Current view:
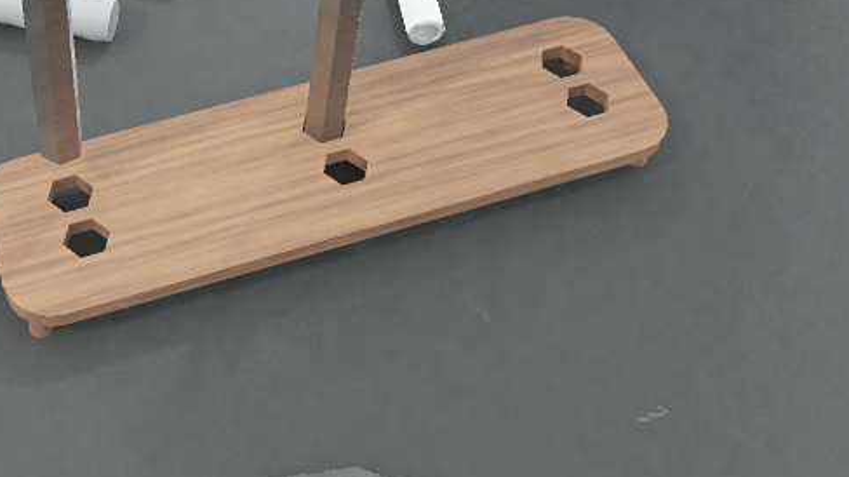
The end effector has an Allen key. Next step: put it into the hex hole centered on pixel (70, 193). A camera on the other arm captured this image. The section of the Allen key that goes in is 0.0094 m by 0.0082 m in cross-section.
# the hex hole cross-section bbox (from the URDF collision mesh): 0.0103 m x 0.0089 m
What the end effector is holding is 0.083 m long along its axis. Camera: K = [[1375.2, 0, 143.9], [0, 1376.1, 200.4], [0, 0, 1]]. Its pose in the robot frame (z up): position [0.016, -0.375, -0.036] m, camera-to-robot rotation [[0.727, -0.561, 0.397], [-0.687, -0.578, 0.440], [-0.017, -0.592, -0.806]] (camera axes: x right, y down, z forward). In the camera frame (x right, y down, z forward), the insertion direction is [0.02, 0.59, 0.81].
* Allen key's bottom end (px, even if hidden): (61, 149)

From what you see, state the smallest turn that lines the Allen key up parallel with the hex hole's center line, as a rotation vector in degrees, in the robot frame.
[0, 0, 0]

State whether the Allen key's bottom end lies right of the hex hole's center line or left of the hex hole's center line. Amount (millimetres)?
0.8 mm left

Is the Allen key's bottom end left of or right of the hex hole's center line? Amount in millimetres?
0.8 mm left

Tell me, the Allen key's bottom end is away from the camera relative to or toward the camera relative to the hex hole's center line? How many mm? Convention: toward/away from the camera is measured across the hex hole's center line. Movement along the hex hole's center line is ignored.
4.3 mm away

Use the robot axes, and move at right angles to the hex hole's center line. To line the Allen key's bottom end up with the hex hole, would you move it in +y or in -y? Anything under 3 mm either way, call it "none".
-y
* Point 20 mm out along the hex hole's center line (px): (64, 134)
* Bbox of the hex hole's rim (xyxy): [47, 175, 92, 212]
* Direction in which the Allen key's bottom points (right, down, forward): [0.02, 0.59, 0.81]
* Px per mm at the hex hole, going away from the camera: 3.8

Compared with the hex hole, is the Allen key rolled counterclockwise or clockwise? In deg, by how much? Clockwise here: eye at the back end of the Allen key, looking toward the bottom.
9 degrees counterclockwise
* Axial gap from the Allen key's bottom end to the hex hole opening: 9.8 mm
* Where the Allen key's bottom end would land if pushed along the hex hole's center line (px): (64, 178)
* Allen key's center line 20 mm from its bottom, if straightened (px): (55, 85)
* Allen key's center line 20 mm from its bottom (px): (55, 85)
